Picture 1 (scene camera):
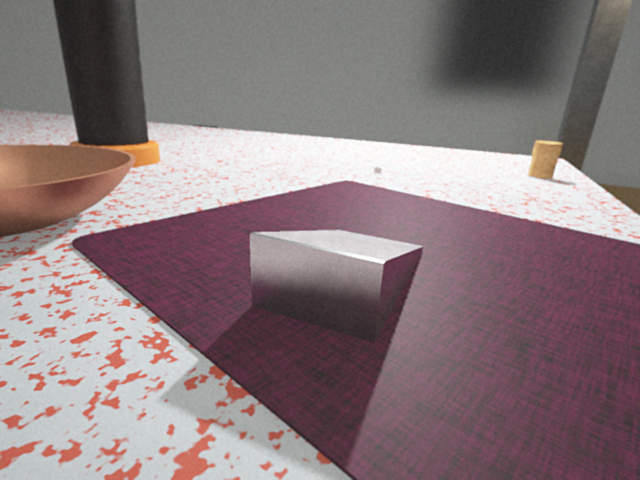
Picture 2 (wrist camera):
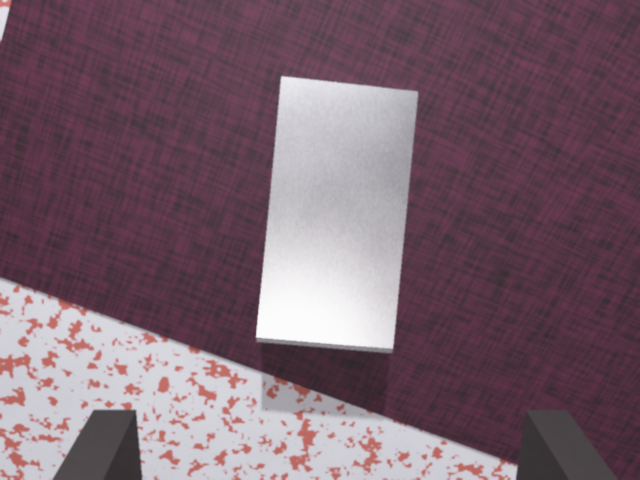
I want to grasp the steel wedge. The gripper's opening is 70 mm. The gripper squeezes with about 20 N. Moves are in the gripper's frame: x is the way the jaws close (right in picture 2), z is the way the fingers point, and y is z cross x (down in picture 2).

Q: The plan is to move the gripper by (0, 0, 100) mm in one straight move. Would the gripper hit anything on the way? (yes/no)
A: no

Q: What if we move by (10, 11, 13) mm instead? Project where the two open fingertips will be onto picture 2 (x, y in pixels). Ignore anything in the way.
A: (207, 444) and (534, 444)

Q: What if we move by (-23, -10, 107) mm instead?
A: (155, 225) and (354, 227)
